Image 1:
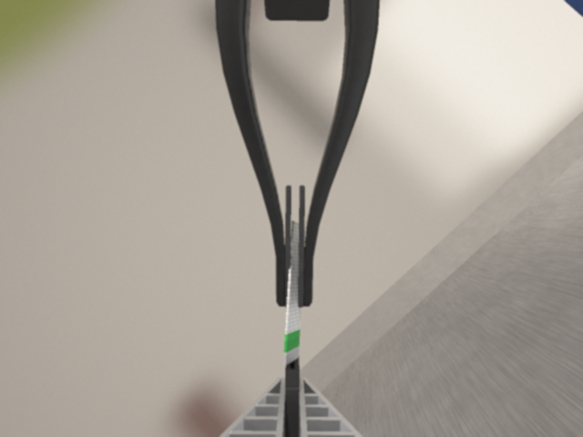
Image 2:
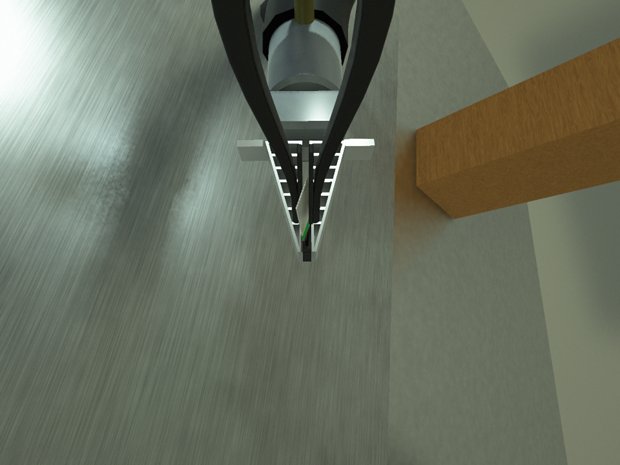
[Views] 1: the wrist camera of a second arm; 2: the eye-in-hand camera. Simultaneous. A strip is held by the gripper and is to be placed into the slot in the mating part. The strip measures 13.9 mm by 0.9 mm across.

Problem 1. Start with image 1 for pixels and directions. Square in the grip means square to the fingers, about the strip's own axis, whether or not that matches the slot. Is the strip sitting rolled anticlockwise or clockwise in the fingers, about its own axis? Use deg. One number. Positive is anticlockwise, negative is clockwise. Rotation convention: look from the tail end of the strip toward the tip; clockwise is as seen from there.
-19
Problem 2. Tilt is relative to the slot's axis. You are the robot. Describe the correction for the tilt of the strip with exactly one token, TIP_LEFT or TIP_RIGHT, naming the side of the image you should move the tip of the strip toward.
TIP_RIGHT
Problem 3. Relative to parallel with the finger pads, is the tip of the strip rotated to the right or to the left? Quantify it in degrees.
Left, 3 deg
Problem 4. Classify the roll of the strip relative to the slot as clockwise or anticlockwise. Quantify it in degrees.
Clockwise, 19 deg
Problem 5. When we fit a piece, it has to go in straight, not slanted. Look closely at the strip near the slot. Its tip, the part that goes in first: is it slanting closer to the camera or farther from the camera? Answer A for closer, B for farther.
A
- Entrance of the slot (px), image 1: (292, 361)
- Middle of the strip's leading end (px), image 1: (291, 361)
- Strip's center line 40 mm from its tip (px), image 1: (297, 245)
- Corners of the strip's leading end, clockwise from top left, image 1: (283, 365), (296, 357), (298, 357), (285, 365)
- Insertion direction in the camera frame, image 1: [-0.01, 1.00, -0.03]
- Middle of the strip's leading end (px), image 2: (307, 229)
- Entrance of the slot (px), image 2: (306, 233)
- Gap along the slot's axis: 1 mm
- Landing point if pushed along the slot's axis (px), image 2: (307, 229)
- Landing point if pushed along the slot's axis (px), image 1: (291, 363)
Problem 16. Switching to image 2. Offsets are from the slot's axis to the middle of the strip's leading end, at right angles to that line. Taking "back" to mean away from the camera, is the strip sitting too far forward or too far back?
too far back
